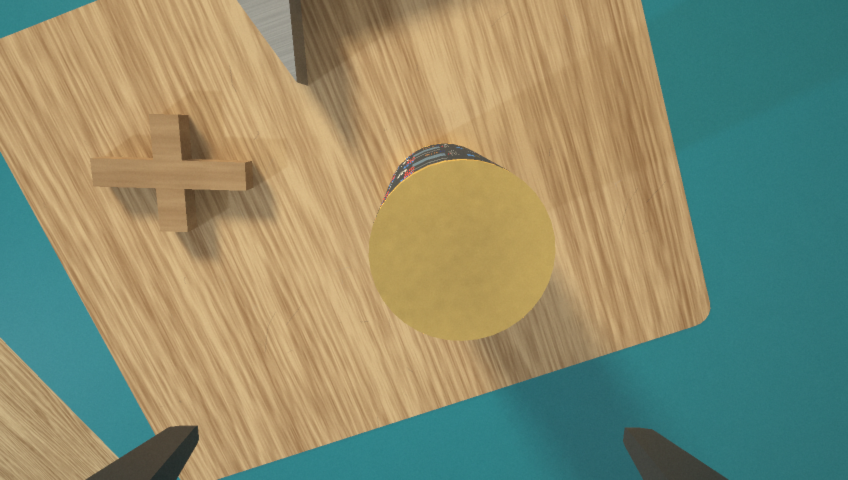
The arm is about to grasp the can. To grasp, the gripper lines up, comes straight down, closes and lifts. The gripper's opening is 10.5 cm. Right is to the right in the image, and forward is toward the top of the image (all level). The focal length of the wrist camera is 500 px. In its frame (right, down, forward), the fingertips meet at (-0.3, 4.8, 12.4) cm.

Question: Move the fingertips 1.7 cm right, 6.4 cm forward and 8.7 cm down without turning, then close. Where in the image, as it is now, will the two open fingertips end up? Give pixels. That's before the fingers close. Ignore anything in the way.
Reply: (321, 148) and (593, 152)

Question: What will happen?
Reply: It slips out as the fingers close.
